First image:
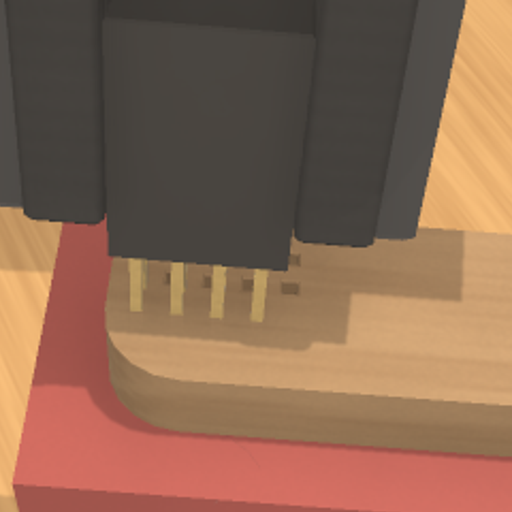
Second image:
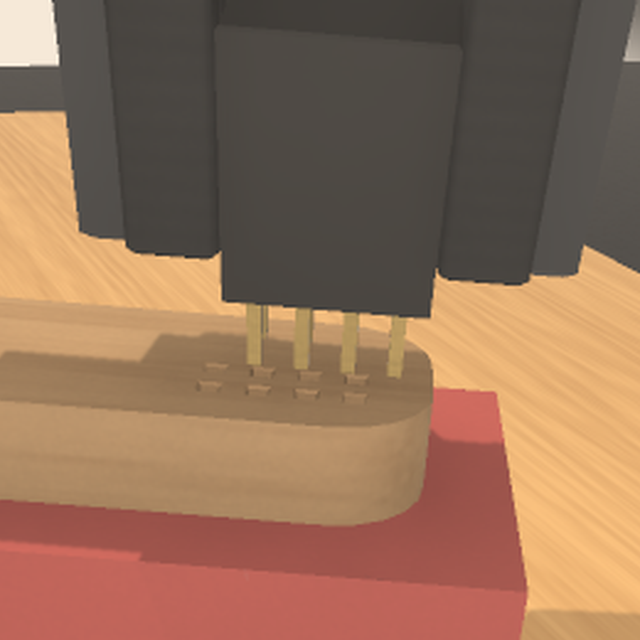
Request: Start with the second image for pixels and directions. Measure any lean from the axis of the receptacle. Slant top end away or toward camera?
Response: away
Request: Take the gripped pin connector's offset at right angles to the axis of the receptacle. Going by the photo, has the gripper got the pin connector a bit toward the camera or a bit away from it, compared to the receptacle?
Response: A bit away from the camera, 6.8 mm.
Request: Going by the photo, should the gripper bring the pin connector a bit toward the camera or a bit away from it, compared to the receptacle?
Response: A bit toward the camera, 6.8 mm.
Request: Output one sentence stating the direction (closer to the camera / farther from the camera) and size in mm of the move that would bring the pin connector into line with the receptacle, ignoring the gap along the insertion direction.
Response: Move it 6.8 mm closer to the camera.
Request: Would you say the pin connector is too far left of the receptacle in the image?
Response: No
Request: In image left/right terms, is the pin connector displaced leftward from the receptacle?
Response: No
